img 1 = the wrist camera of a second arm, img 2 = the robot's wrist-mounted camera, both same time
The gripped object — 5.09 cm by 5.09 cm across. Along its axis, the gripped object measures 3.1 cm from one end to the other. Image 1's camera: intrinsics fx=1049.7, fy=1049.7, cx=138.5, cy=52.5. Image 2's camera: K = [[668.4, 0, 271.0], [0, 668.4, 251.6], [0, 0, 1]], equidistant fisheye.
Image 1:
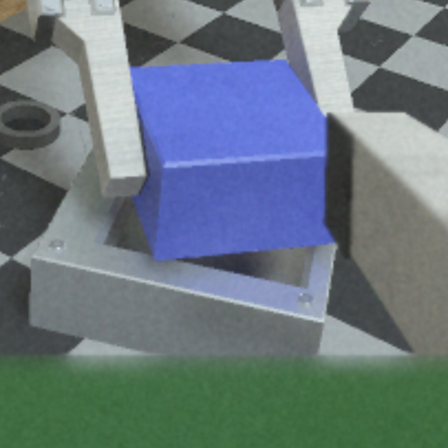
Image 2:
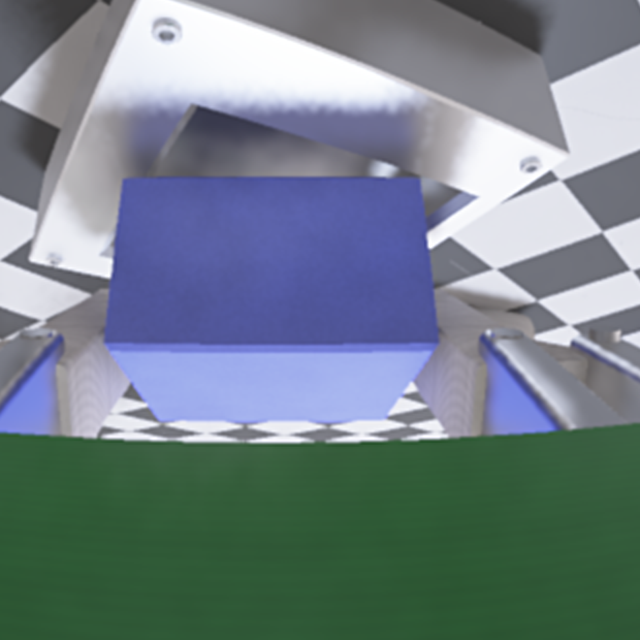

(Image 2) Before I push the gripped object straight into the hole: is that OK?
Not yet. Twist the gripped object 27° clockwise, as seen from its rear end. Then slide it straight in.
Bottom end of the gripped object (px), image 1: (219, 198)
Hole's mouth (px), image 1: (219, 203)
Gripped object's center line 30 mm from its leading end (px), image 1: (230, 110)
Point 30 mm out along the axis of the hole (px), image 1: (229, 116)
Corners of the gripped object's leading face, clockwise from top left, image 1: (120, 157), (271, 146), (329, 244), (157, 260)
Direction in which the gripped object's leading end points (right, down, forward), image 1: [-0.06, 0.88, 0.47]
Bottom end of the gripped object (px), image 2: (271, 242)
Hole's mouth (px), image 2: (274, 227)
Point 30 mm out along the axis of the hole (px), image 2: (274, 371)
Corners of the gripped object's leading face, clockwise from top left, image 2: (129, 177), (413, 177), (374, 290), (168, 290)
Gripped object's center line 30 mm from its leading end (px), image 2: (271, 387)
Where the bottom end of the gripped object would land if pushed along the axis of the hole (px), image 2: (271, 231)
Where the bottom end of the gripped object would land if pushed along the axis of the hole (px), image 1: (218, 206)
